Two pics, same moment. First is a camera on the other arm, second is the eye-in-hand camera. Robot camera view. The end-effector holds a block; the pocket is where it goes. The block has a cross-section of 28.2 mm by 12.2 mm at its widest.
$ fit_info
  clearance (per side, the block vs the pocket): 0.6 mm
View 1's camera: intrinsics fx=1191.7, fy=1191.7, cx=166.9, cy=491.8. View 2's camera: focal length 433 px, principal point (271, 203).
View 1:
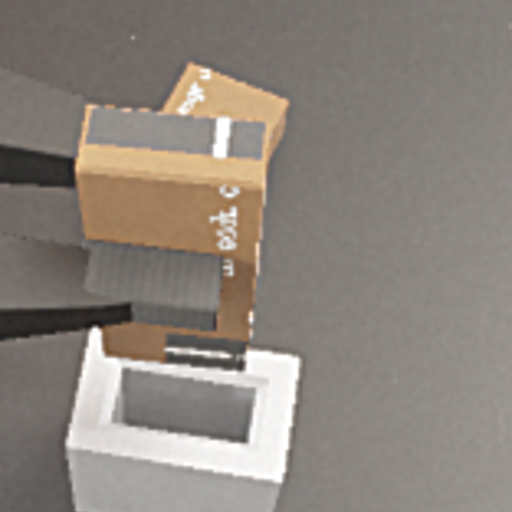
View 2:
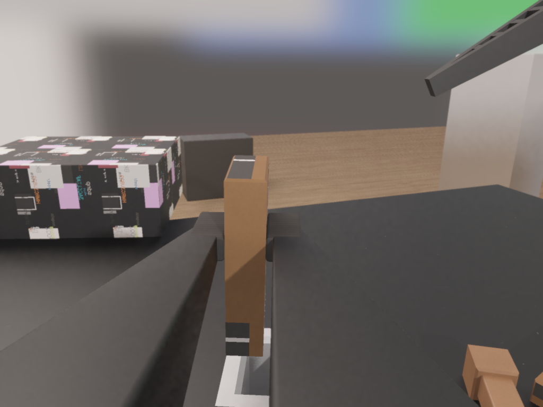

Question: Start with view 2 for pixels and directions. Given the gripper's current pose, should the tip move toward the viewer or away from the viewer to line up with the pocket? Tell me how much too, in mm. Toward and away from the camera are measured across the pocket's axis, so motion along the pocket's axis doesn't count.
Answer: 2.2 mm away
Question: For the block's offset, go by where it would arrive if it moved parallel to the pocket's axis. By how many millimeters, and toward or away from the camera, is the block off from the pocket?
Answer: 2.2 mm toward the camera.
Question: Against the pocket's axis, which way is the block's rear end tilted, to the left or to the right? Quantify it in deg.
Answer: 1° right
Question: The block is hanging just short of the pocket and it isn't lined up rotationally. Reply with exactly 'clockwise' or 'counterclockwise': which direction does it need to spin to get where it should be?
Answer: clockwise
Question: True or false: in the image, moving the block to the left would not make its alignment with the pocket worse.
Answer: False
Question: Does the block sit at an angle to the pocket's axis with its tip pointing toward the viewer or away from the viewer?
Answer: away
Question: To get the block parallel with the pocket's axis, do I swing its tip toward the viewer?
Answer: yes
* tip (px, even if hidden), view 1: (178, 339)
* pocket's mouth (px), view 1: (184, 401)
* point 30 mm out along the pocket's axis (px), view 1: (190, 330)
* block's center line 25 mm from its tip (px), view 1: (176, 272)
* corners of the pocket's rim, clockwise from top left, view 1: (121, 362), (258, 384), (249, 441), (109, 419)
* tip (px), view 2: (247, 331)
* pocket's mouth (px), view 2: (262, 362)
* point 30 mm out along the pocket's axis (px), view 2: (263, 292)
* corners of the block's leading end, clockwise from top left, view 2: (235, 309), (263, 310), (260, 356), (228, 355)
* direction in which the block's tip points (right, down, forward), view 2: [-0.03, 0.94, 0.35]
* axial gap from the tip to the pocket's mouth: 15.7 mm
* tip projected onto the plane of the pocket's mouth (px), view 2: (247, 367)
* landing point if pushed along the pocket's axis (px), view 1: (176, 375)
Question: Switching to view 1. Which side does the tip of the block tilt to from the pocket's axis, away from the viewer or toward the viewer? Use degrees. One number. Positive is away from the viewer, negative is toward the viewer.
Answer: +1
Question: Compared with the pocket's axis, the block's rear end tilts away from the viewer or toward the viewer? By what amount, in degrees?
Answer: 1° toward
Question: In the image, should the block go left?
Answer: No
